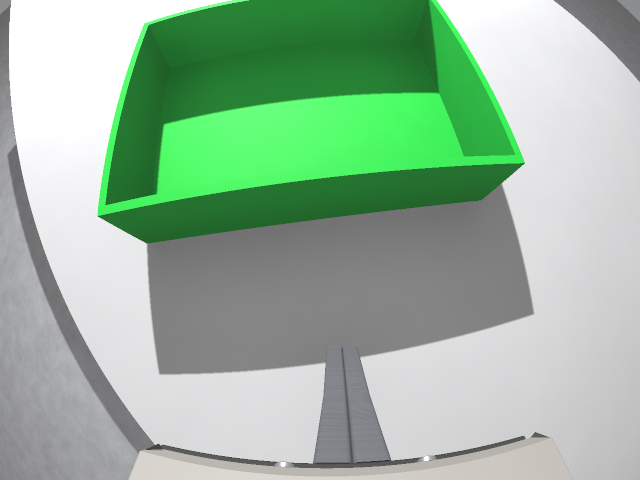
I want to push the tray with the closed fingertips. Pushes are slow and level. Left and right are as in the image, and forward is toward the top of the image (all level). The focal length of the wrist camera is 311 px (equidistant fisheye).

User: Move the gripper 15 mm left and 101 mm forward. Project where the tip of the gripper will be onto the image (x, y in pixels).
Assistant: (306, 134)

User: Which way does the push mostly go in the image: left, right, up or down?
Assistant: up

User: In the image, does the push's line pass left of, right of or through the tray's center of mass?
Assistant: Through it

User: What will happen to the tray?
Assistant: It slides along with almost no turn.
